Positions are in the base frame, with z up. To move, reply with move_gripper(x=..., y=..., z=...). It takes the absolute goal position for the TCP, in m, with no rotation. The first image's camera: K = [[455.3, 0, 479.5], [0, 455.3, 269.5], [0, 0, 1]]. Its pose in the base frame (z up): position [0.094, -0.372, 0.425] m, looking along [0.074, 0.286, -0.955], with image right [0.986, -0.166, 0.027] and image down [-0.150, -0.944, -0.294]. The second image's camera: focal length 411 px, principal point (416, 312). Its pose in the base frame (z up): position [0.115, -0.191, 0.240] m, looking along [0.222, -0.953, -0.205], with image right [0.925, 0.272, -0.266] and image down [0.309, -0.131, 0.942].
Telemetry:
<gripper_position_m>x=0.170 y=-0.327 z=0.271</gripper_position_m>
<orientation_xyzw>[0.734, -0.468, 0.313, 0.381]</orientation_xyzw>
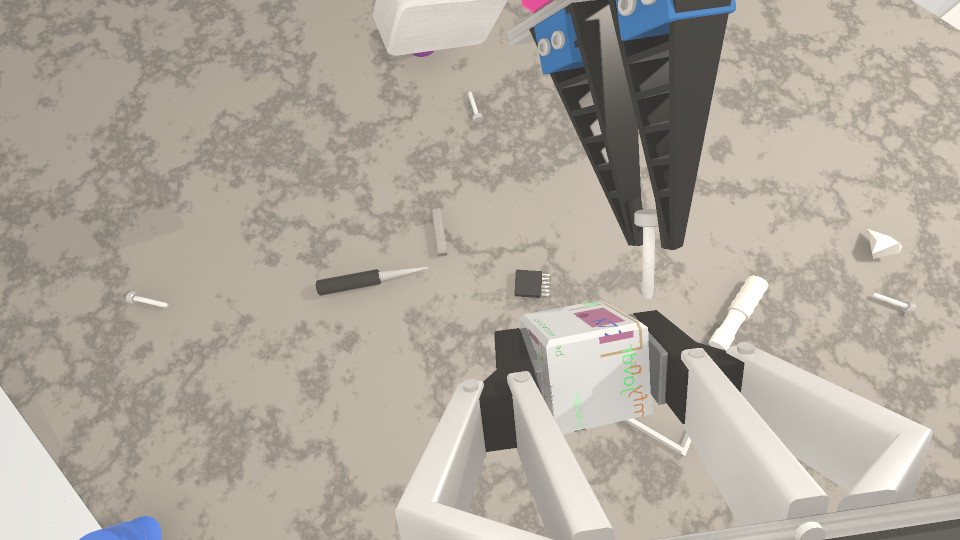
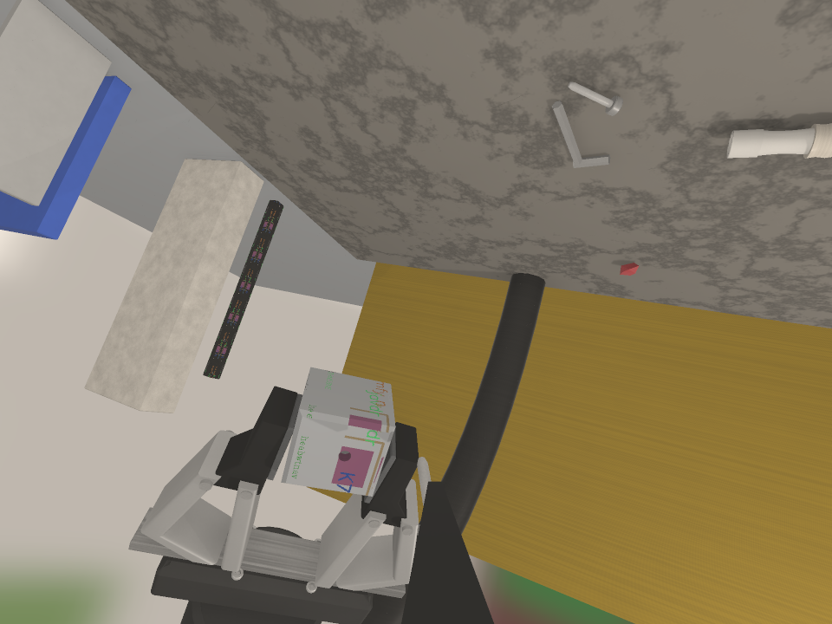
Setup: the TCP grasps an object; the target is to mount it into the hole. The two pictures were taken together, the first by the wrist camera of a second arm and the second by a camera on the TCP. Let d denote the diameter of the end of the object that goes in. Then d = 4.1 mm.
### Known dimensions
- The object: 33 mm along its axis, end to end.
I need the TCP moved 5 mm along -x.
move_gripper(x=0.165, y=-0.327, z=0.271)
